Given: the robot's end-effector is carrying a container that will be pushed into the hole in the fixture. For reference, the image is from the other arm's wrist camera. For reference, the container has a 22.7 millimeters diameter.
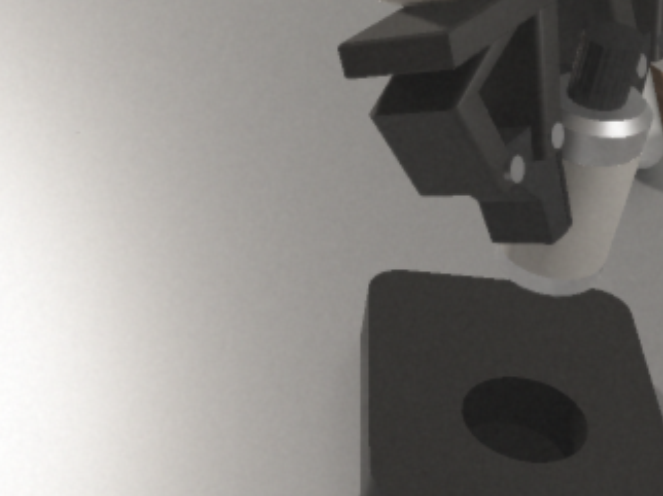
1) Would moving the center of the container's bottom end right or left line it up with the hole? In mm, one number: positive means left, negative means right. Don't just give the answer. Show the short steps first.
Bottom at (545, 269), hole at (524, 418)
Gap along the axis ≈ 41.6 mm
Pushed straight in, it lands at (503, 411)
Its miss has a component of 22.0 px left
Scale that way ≈ 4.21 px/mm
Offset = 22.0 / 4.21 = 5.2 mm
Answer: -5.2
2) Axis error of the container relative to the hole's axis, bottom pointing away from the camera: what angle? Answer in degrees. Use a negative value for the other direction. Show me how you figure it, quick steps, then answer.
If it were straight, the container would be seen about 58° from end-on
It's seen about 55° from end-on
Its back end leans 58 - 55 = 3° closer to the camera, so its bottom points farther from the camera
Answer: 3
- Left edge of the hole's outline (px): (463, 400)
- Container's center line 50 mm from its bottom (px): (609, 50)
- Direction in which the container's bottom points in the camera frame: [-0.06, 0.69, 0.72]
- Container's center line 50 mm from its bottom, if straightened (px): (611, 45)
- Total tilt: 3°
